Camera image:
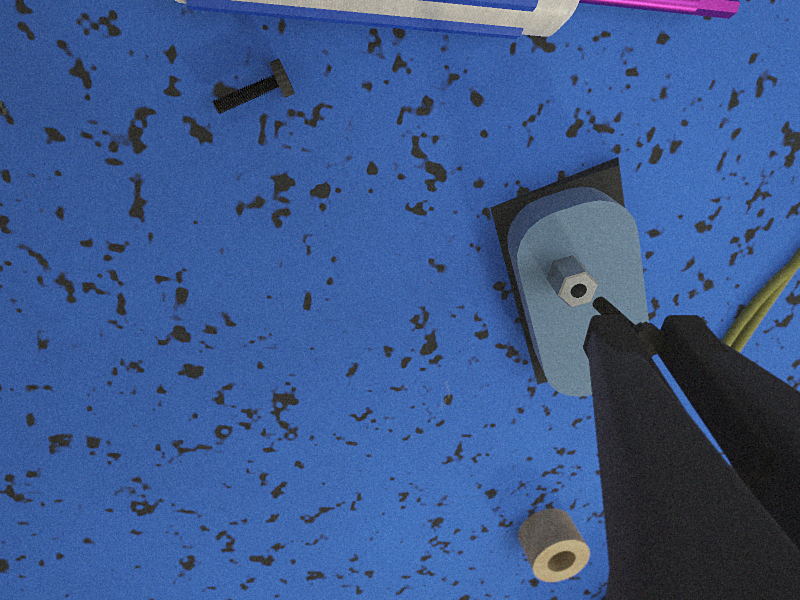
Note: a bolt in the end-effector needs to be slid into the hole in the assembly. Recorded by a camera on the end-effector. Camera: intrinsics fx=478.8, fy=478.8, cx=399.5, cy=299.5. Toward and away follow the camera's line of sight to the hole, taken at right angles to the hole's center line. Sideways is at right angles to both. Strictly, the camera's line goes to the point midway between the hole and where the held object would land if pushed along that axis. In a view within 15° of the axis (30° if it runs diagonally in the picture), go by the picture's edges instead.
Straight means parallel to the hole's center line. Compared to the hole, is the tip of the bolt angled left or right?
Left.
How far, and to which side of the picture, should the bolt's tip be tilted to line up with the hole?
7° to the right
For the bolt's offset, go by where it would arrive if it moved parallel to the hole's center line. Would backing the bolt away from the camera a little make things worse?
No
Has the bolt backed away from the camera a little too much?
No
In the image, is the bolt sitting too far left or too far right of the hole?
Right
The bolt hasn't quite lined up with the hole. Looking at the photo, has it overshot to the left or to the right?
It has overshot to the right.
